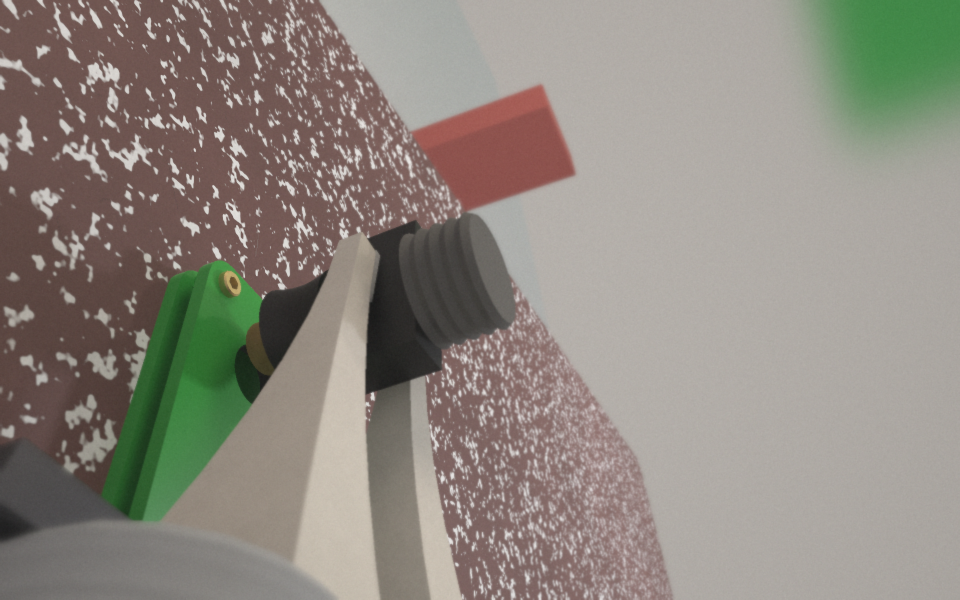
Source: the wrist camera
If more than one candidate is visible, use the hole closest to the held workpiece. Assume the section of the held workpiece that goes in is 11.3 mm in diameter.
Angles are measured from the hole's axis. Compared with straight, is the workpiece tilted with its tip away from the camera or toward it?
It's tilted with its tip away from the camera.
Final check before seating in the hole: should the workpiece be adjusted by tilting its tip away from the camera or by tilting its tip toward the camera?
It should be adjusted by tilting its tip 1.8° toward the camera.
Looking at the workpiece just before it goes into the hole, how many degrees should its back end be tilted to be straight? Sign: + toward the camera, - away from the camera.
-1.8°
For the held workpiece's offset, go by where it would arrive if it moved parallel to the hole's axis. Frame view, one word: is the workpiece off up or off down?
up
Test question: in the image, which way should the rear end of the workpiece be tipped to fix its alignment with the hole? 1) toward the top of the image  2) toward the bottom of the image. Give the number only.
2
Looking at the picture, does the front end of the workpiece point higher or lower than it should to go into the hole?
lower
